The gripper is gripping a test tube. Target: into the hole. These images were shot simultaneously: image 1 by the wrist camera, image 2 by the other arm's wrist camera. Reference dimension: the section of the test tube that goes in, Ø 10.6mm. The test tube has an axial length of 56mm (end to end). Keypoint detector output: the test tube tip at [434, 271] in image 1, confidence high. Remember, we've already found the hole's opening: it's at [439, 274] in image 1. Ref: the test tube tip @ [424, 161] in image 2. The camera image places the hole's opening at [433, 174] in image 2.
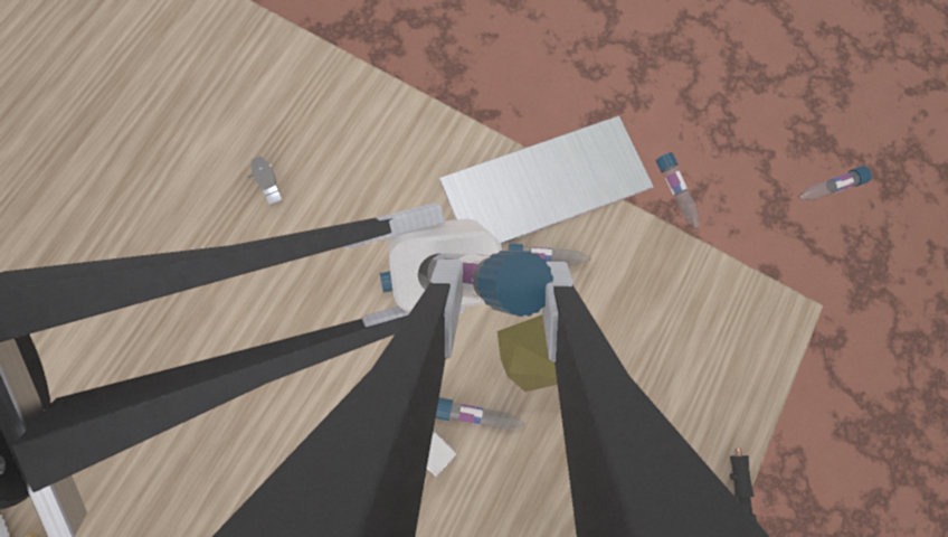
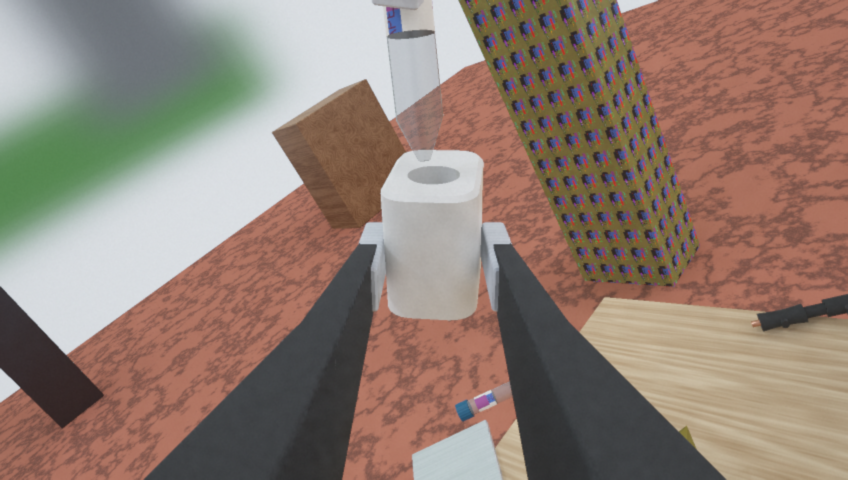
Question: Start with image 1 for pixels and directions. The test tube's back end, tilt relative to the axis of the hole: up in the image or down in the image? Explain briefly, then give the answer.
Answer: Tip at [434, 271]
50 mm back along its center line: [512, 282]
If it were straight, that would be at [455, 320]
The difference has a component of 33.4 px up in the image
At about 4.69 px/mm, that's 33.4 / 4.69 = 7.1 mm
Its back end leans asin(7.1 / 50) = 8° that way, so its tip points down in the image
Answer: up

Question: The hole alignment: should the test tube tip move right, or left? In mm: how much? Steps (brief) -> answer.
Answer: Tip at [434, 271], hole at [439, 274]
Gap along the axis ≈ 3.7 mm
Pushed straight in, it lands at [433, 268]
Its miss has a component of 5.1 px left
Scale that way ≈ 3.48 px/mm
Offset = 5.1 / 3.48 = 1.5 mm
Answer: right, 1.5 mm

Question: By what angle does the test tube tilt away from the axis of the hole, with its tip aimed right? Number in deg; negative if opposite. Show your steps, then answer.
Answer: Tip at [434, 271]
50 mm back along its center line: [512, 282]
If it were straight, that would be at [455, 320]
The difference has a component of 59.0 px right
At about 4.78 px/mm, that's 59.0 / 4.78 = 12.3 mm
Its back end leans asin(12.3 / 50) = 14° that way, so its tip points left
Answer: -14

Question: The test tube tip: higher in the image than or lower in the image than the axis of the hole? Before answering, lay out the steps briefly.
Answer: Tip at [434, 271], hole at [439, 274]
Gap along the axis ≈ 3.7 mm
Pushed straight in, it lands at [433, 268]
Its miss has a component of 6.1 px up in the image
Scale that way ≈ 3.41 px/mm
Offset = 6.1 / 3.41 = 1.8 mm
Answer: higher

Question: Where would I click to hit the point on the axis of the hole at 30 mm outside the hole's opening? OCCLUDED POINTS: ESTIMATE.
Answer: [450, 300]

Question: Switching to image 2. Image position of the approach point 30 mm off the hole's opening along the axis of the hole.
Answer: [431, 38]

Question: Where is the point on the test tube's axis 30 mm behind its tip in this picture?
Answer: [409, 22]

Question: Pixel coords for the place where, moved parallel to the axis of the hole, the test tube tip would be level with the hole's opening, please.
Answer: [424, 176]

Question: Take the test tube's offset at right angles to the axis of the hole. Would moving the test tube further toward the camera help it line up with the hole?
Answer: No

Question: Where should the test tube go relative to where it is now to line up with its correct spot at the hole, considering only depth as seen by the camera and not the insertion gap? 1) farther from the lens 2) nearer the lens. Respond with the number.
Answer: 1
